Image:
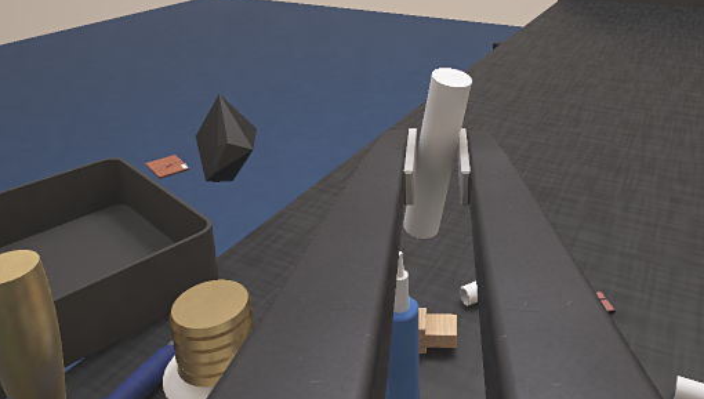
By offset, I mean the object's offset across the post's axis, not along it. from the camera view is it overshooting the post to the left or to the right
to the right
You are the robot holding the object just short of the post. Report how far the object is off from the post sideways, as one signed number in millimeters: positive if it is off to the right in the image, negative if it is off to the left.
+7.0 mm
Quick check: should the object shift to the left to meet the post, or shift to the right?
It should shift to the left.
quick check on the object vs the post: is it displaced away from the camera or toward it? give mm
toward the camera, 20.2 mm
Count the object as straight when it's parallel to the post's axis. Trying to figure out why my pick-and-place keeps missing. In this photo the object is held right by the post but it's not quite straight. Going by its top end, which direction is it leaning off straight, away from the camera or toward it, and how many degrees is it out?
Toward the camera, 8°
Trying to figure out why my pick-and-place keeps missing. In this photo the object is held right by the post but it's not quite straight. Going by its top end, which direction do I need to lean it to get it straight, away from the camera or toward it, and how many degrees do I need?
Away from the camera, 8°
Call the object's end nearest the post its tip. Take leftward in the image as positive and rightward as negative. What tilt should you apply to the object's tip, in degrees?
-9°
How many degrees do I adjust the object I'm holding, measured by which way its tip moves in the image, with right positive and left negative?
9°
